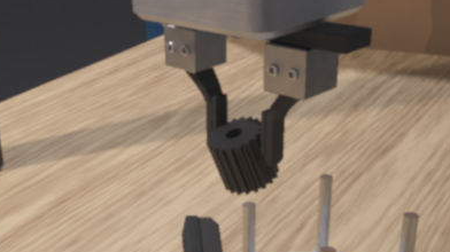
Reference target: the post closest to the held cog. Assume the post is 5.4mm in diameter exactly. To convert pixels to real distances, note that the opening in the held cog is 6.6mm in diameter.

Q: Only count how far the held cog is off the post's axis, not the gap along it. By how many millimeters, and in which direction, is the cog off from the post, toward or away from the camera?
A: 3.3 mm toward the camera

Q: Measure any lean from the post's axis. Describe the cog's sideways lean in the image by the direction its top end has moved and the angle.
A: Left, 18°

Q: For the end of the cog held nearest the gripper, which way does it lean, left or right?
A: left

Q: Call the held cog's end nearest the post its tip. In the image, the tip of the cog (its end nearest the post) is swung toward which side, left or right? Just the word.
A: right

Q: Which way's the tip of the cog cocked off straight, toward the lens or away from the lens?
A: Away

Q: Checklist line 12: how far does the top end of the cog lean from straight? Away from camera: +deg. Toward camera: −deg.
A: -10°

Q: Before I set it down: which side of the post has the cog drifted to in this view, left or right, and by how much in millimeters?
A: Right, 0.7 millimeters

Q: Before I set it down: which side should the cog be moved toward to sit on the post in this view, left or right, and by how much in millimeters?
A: Left, 0.7 millimeters
